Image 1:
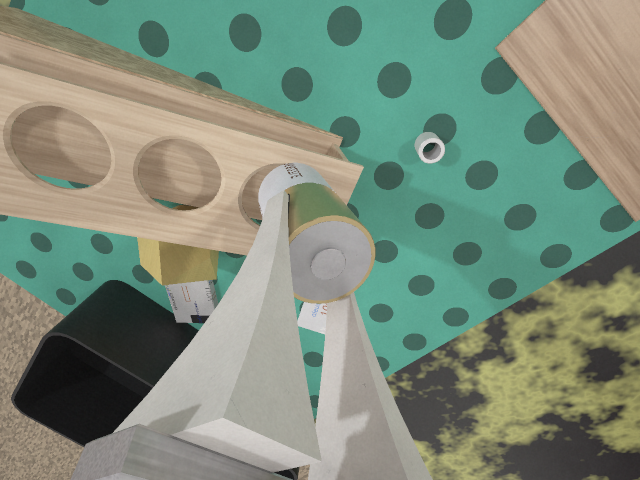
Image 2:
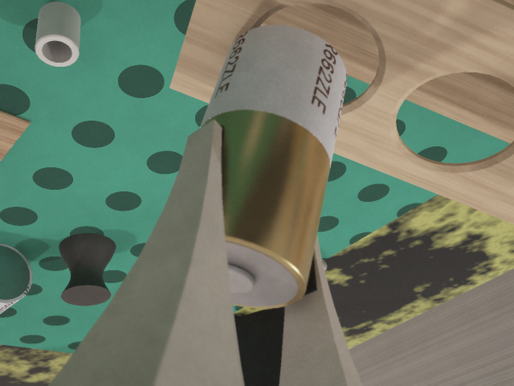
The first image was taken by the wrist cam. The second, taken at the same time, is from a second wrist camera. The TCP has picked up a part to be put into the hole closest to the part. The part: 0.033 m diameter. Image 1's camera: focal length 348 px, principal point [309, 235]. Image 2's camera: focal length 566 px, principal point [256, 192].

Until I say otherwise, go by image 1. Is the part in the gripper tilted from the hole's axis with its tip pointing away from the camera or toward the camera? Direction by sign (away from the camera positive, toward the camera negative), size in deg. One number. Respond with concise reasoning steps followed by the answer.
If it were straight, the part would be seen about 29° from end-on
It's seen about 23° from end-on
Its tail end leans 29 - 23 = 6° toward the camera, so its tip points away from the camera
Answer: 6
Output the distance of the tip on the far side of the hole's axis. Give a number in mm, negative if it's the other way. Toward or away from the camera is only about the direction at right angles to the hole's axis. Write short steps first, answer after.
Image 1: tip at [293, 196], hole at [278, 200]
Image 2: tip at [286, 73], hole at [312, 64]
Let g be the gap along the axis, d the offset away from image 1's camera, and s the offset to the right in image 1
s ≈ 7.2 mm
In image 1 it looks -0.4 mm out along the axis: 0.48 g + 0.88 d - 0.04 s = -0.4
In image 2 it looks 3.7 mm out along the axis: 0.6 g - 0.77 d + 0.22 s = 3.7
Solving: g = 2.0 mm, d = -1.2 mm
Answer: -1.2
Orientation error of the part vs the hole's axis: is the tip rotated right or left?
Left
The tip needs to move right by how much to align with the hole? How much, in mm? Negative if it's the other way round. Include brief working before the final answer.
Tip at [293, 196], hole at [278, 200]
Gap along the axis ≈ 2.0 mm
Pushed straight in, it lands at [292, 194]
Its miss has a component of 15.1 px right
Scale that way ≈ 2.09 px/mm
Offset = 15.1 / 2.09 = 7.2 mm
Answer: -7.2
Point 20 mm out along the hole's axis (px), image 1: [283, 222]
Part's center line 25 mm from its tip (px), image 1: [304, 218]
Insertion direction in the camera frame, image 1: [-0.18, -0.55, 0.81]
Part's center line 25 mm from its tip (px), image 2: [265, 144]
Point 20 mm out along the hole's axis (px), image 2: [303, 113]
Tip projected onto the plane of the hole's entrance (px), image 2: [287, 69]
